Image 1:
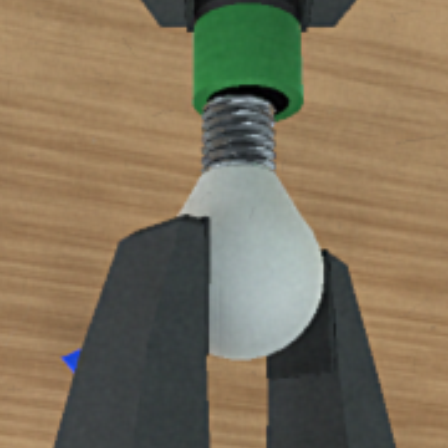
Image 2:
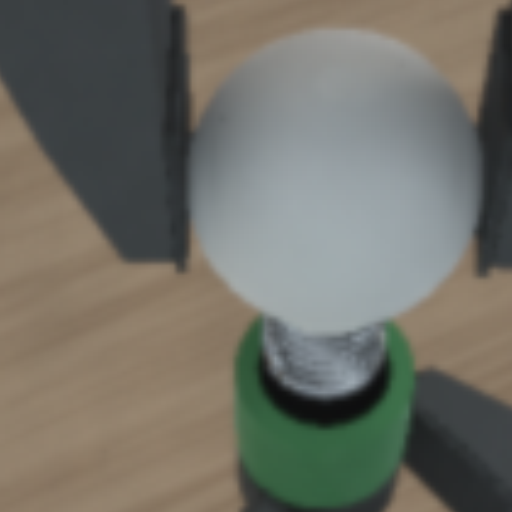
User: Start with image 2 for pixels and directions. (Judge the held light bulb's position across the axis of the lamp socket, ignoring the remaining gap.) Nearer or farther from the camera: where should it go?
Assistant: nearer

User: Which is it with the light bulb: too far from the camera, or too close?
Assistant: Too far from the camera, 2.4 mm.

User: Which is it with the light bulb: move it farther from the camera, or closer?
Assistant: Move it closer to the camera, 2.4 mm.
